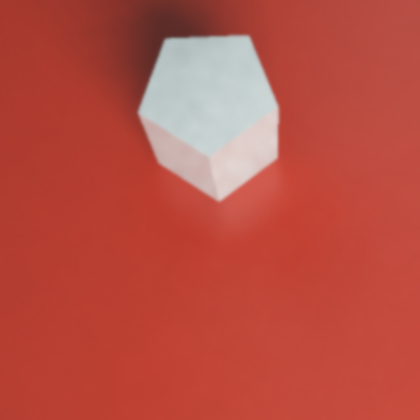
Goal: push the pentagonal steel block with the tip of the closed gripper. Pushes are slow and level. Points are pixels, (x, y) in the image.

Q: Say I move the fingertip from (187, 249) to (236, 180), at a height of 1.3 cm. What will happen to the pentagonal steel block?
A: It slides, and turns counterclockwise by about 20° (seen from above).
